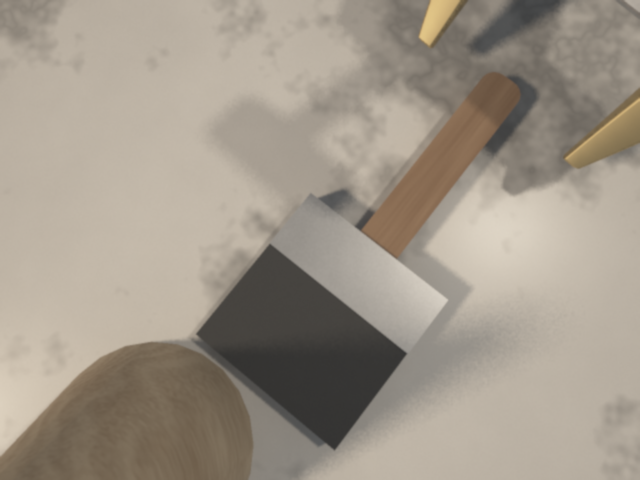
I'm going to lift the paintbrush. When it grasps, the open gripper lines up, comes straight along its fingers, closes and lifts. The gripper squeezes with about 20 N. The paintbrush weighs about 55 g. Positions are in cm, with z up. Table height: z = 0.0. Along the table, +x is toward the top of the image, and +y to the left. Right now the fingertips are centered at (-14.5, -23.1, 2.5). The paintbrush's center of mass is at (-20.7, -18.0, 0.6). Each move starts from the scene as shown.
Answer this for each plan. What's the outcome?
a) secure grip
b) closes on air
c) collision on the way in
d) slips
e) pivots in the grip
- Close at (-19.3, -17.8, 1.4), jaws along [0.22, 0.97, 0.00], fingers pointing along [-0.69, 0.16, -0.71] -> d
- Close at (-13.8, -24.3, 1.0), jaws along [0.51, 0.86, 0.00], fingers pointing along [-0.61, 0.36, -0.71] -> a
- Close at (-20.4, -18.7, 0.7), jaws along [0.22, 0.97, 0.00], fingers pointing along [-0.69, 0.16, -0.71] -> c
